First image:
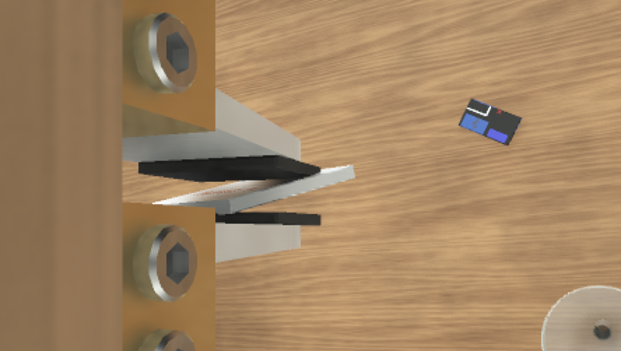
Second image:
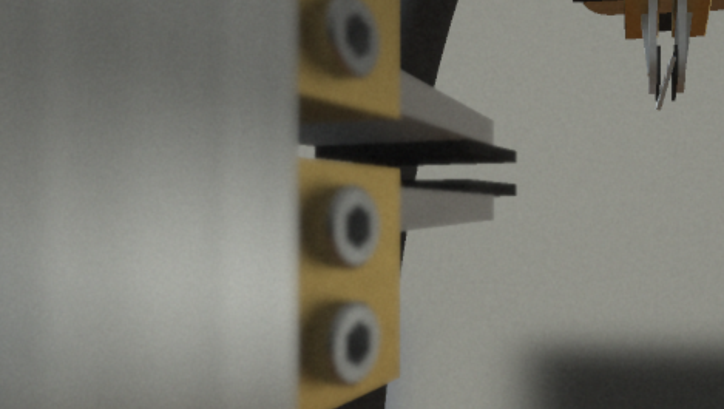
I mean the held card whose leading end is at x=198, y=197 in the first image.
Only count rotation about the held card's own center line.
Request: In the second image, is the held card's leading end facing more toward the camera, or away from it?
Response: Toward
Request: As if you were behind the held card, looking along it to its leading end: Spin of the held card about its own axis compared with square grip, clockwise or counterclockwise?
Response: Counterclockwise
